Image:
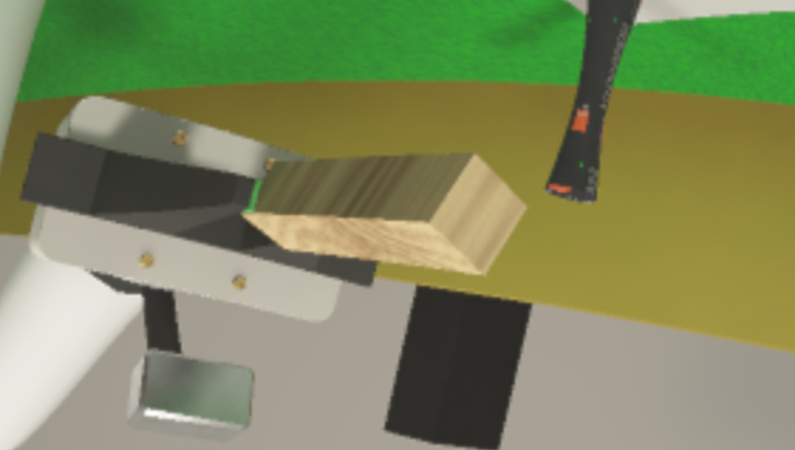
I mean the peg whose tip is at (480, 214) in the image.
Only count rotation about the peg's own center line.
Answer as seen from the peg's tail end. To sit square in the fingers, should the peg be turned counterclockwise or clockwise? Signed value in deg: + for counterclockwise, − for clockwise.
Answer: -20

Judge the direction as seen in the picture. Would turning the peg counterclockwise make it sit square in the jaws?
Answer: Yes
